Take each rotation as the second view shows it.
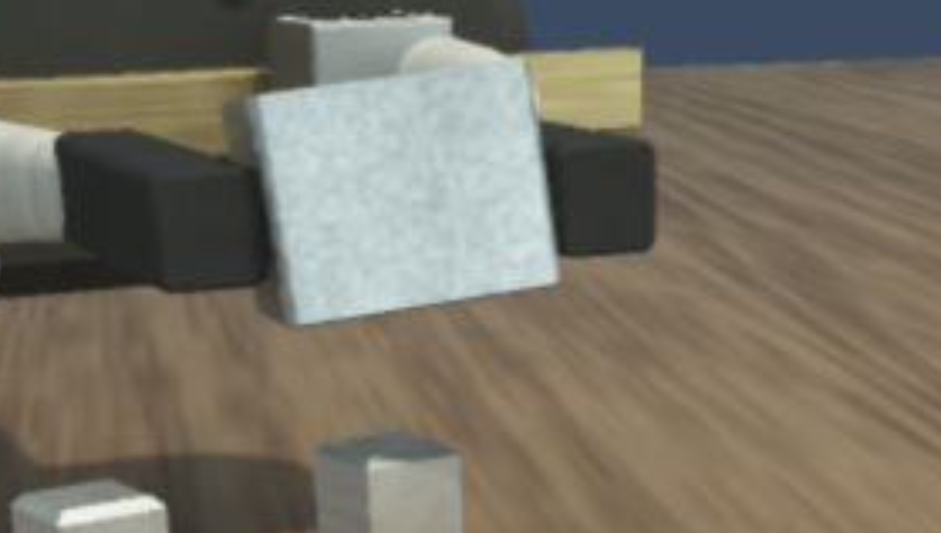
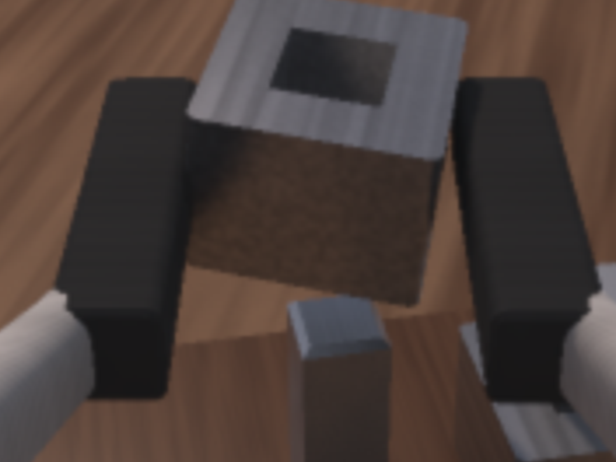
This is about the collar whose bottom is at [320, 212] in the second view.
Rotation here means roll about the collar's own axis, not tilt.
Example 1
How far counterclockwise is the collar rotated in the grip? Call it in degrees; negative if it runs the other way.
-10.3

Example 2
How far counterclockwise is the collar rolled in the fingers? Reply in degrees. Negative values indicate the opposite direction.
-10.3
